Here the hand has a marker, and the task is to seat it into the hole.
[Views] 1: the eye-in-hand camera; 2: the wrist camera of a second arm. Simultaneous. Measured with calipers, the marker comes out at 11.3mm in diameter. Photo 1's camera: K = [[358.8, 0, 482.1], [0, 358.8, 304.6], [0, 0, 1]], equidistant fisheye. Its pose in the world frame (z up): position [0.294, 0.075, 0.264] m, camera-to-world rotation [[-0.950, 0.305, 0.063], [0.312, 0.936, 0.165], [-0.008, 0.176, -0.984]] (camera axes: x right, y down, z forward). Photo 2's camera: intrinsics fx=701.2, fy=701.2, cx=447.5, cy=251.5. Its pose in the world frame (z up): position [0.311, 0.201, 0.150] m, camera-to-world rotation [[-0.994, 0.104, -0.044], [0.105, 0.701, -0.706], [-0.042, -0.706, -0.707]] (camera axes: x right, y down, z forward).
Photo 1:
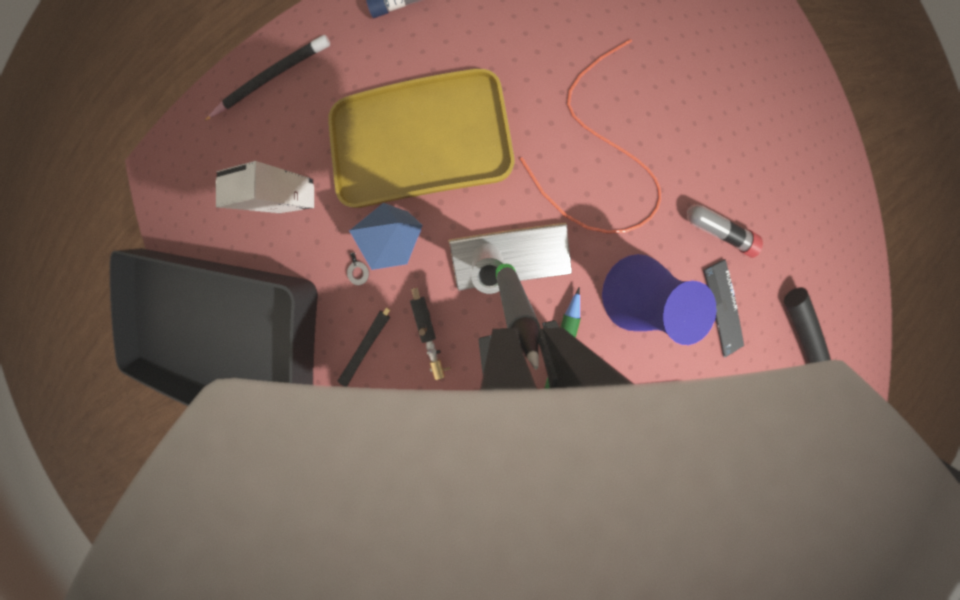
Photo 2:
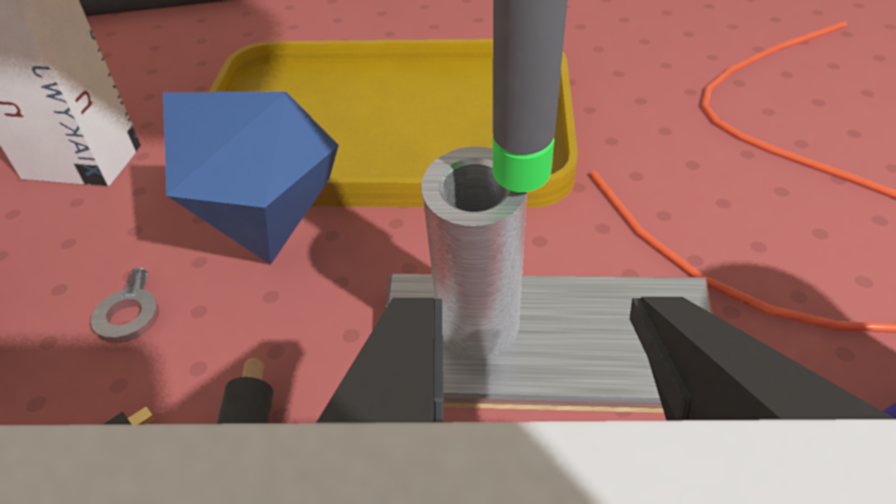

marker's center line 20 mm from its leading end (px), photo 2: (525, 94)
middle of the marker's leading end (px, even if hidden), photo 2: (521, 173)
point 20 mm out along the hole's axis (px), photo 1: (490, 285)
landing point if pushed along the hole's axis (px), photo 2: (521, 180)
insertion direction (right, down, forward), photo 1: [-0.01, -0.32, 0.95]
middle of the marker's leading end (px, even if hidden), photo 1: (505, 272)
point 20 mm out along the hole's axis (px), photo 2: (472, 107)
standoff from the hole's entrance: 2 mm
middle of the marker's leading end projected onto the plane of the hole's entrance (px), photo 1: (505, 271)
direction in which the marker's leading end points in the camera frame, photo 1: [-0.02, -0.32, 0.95]
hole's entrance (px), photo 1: (489, 275)
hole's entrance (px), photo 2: (474, 184)
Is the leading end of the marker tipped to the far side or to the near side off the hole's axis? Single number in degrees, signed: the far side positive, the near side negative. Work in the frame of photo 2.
0
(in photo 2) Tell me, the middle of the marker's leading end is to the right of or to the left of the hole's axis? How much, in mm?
right, 9 mm
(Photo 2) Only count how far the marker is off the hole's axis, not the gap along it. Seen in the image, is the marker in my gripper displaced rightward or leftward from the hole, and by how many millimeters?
Rightward, 9 mm
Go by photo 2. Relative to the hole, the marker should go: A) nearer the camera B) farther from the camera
A
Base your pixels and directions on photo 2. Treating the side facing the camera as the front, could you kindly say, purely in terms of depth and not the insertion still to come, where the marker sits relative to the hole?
Behind it
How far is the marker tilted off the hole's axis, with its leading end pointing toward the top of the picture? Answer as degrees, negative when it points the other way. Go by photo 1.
0
